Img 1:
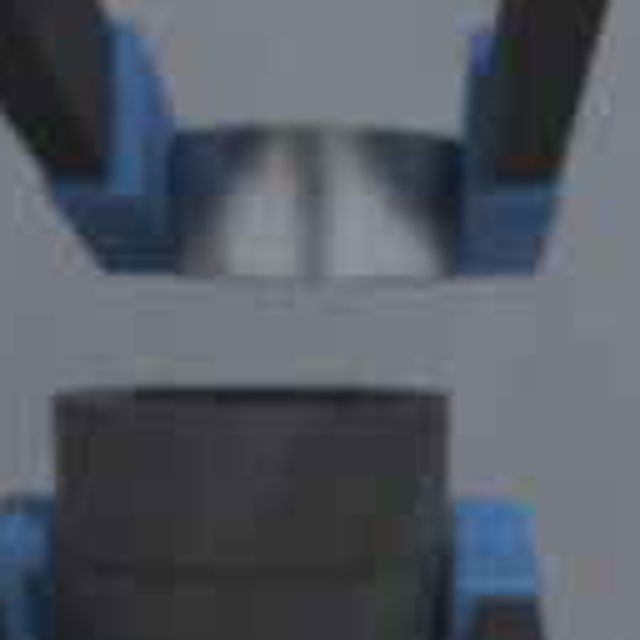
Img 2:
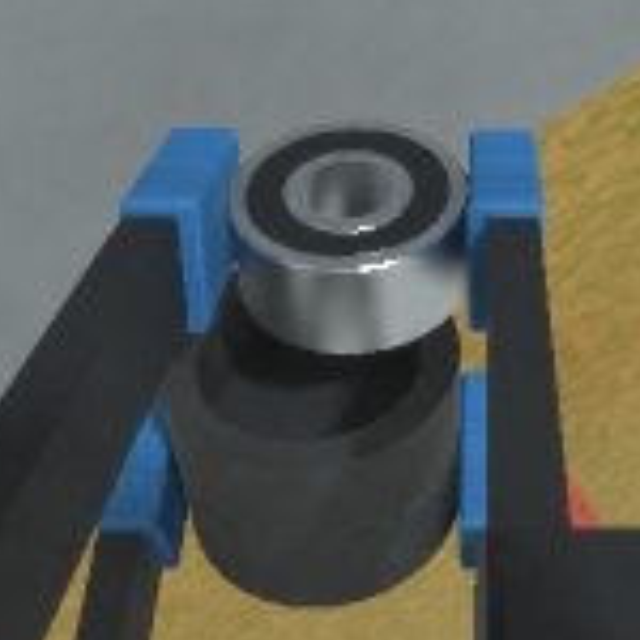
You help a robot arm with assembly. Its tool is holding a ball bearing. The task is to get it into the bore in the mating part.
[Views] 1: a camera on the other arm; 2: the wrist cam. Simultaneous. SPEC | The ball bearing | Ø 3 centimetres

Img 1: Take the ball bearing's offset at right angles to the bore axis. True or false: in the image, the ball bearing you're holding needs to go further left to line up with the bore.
True
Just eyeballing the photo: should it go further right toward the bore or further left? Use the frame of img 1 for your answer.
It should go further left.
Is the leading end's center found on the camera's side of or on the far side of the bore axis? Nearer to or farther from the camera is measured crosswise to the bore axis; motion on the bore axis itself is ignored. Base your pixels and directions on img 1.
Far side
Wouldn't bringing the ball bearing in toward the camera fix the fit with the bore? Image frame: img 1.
Yes
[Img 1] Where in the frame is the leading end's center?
(318, 280)
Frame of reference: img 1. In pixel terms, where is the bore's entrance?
(254, 394)
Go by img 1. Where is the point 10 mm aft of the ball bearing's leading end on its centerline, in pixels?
(317, 180)
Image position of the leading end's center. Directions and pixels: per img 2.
(355, 270)
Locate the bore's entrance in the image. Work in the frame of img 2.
(310, 349)
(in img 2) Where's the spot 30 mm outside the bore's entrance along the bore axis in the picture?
(289, 175)
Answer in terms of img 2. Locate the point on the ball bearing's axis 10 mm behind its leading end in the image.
(350, 212)
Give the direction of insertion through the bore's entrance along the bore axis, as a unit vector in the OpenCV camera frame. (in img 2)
[-0.02, 0.77, 0.64]
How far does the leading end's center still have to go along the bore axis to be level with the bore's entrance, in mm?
11.7 mm
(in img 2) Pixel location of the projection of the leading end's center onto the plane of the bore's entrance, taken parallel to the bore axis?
(360, 332)
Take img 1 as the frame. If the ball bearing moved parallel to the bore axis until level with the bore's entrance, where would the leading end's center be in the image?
(319, 392)
